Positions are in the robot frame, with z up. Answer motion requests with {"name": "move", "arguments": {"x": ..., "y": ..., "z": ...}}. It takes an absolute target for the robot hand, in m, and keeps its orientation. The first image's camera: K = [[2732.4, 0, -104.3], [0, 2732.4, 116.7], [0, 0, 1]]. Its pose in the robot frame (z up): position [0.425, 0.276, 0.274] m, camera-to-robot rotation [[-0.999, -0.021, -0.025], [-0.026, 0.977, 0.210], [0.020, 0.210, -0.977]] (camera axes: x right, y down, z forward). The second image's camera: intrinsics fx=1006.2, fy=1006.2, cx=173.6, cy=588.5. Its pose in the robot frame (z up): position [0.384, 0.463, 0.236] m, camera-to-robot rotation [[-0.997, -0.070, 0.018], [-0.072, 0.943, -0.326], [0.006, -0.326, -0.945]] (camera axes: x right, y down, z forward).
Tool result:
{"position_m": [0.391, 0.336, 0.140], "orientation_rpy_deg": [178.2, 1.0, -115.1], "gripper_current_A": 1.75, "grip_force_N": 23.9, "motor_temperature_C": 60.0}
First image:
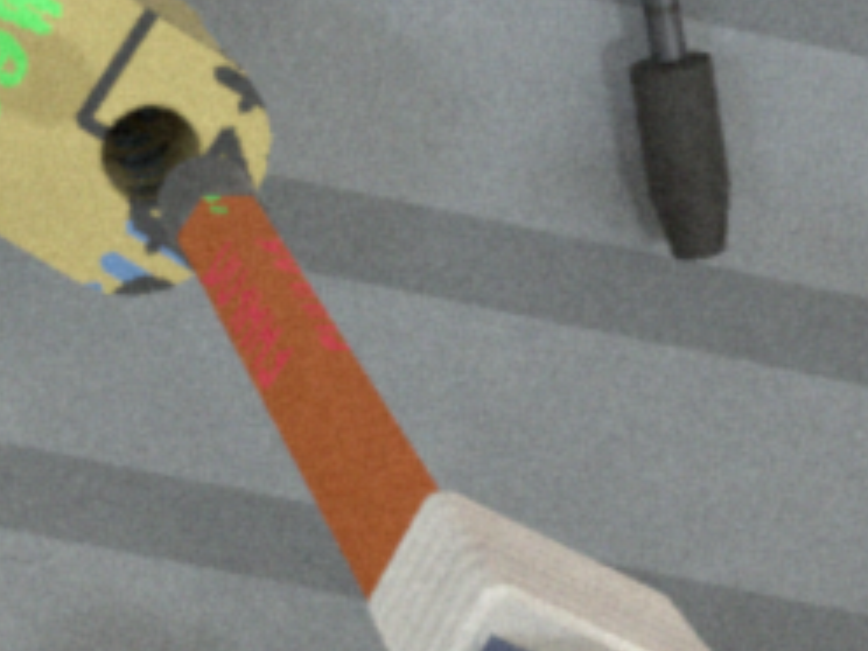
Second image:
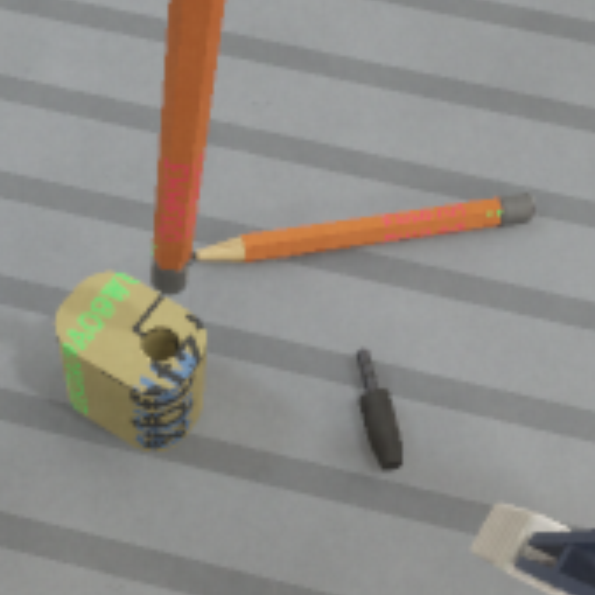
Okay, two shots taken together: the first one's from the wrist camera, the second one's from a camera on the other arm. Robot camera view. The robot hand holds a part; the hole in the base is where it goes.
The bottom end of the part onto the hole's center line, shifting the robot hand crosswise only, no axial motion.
{"name": "move", "arguments": {"x": 0.393, "y": 0.337, "z": 0.140}}
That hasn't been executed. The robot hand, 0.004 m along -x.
{"name": "move", "arguments": {"x": 0.387, "y": 0.336, "z": 0.140}}
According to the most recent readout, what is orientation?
[178.2, 1.0, -115.1]
